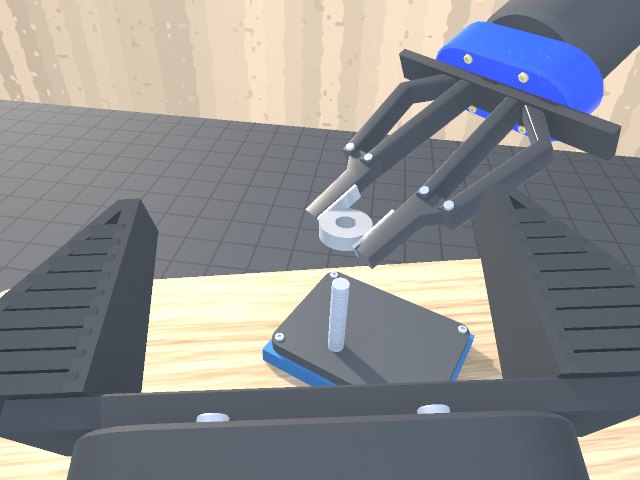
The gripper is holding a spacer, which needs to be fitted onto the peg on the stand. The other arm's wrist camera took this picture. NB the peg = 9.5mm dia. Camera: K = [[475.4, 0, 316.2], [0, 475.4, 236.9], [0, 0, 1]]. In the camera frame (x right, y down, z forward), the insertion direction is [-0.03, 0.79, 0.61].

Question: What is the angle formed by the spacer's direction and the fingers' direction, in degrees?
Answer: 64 degrees
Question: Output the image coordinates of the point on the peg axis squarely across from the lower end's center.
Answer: [344, 240]
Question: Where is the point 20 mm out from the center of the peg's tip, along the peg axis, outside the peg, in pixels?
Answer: [343, 254]
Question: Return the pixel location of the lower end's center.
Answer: [344, 235]
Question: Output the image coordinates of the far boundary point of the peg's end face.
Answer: [341, 277]
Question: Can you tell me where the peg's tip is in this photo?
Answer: [340, 283]
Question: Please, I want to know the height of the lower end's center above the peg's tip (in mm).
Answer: 29.3 mm
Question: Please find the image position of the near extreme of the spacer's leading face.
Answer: [343, 251]
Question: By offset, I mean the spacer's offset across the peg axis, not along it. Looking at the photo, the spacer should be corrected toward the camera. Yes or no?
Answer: Yes
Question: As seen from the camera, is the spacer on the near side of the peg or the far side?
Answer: far
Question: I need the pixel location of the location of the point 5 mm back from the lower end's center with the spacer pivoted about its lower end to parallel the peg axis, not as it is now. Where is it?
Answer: [345, 227]
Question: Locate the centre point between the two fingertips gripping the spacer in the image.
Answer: [337, 237]
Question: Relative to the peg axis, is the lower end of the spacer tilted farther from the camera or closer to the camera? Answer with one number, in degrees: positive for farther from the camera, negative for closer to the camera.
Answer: -2
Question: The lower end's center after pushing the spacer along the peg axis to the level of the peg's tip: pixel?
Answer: [341, 278]
